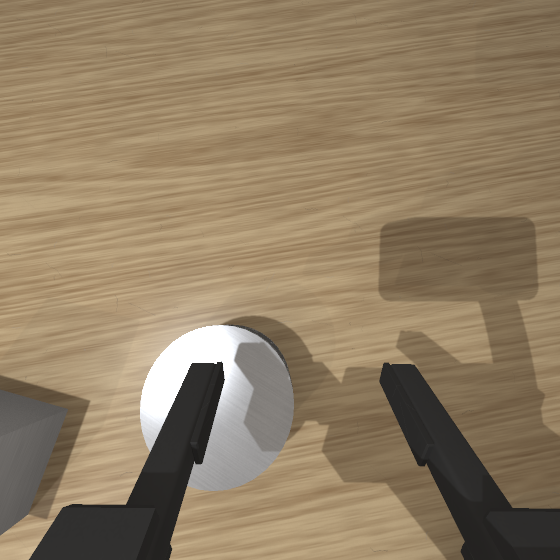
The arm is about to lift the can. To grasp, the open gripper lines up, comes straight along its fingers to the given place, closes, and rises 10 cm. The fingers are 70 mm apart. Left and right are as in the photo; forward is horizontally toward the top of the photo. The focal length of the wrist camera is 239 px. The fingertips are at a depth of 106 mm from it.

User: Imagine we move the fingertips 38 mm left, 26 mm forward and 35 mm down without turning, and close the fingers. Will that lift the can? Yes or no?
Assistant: No

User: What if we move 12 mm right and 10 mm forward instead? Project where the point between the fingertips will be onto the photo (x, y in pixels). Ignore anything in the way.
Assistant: (329, 347)

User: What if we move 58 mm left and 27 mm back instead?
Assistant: (166, 438)

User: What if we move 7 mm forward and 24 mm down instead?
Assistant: (298, 349)
